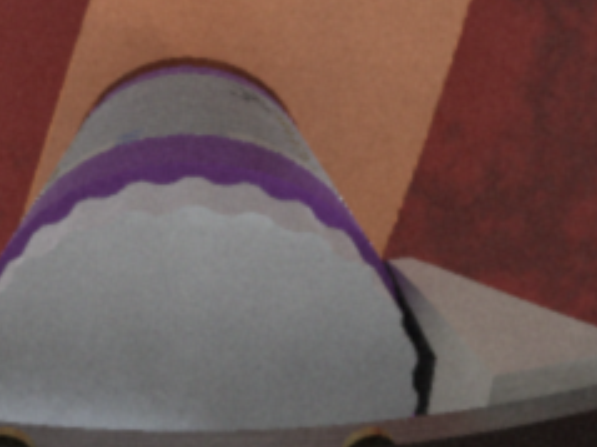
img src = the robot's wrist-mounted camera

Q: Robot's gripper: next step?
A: It's lined up and straight, so push it straight in.
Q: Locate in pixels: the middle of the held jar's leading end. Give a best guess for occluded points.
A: [188, 181]
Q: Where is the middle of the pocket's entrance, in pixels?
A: [188, 171]
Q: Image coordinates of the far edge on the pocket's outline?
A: [187, 277]
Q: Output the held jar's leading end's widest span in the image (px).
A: 223 px
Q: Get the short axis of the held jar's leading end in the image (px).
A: 207 px
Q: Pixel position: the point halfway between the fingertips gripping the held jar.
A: [189, 300]
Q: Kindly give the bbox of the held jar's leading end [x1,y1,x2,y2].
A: [77, 73, 299, 281]
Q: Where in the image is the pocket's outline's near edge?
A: [188, 56]
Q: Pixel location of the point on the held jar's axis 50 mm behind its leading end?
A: [188, 254]
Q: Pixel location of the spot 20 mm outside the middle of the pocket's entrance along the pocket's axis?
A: [188, 193]
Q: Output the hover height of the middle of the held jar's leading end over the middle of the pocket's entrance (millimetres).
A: 9.5 mm
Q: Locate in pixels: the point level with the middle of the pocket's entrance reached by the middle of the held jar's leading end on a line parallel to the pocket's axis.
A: [188, 171]
